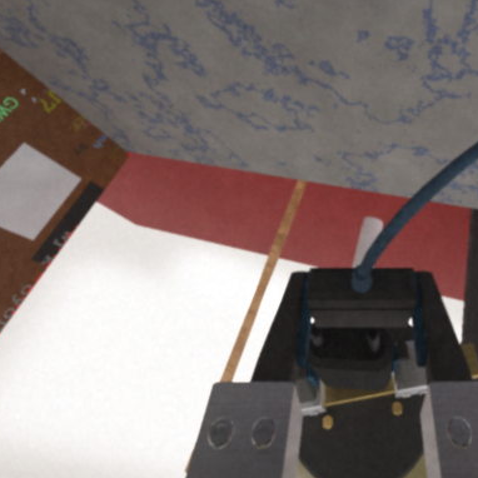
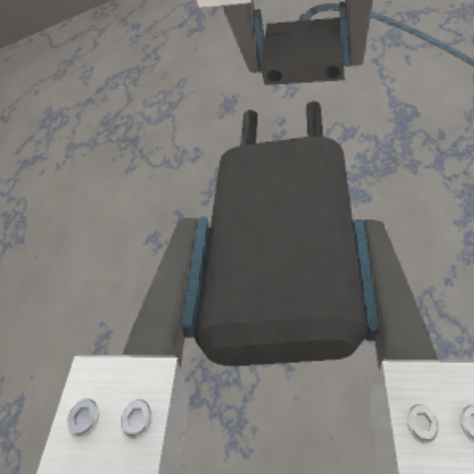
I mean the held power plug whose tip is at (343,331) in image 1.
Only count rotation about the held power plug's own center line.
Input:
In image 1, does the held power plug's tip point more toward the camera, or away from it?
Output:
toward
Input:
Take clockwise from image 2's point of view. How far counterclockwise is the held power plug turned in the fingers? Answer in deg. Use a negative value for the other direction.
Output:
12
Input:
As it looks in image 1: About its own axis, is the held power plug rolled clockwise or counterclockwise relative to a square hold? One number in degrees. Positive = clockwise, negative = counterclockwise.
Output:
12
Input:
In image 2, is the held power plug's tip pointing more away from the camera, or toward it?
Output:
away
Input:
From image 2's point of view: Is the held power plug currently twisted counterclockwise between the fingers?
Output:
yes
